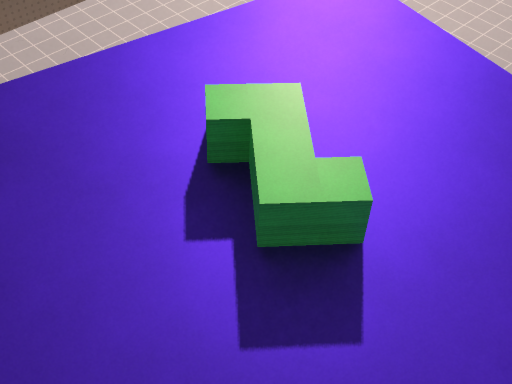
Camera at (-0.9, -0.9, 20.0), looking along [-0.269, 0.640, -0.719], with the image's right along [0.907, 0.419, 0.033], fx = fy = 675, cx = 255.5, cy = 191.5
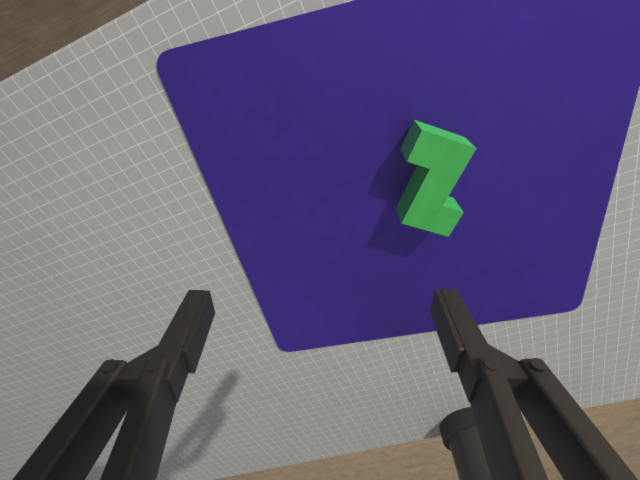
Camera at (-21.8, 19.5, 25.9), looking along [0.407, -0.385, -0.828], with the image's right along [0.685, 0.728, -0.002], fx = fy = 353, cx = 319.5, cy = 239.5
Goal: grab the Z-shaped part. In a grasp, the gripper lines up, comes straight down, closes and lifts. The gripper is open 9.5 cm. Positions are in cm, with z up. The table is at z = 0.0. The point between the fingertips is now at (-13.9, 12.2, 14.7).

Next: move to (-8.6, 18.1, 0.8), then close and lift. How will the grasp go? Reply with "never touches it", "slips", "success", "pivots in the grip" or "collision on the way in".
success

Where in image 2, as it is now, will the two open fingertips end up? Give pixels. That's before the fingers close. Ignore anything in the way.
(363, 170) and (489, 169)

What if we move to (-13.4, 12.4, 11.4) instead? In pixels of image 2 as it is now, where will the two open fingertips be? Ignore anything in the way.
(240, 259) and (424, 258)

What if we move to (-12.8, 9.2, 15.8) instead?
(187, 363) and (396, 362)

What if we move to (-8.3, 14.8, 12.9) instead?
(342, 308) and (527, 307)

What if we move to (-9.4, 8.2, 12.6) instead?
(243, 351) and (407, 351)
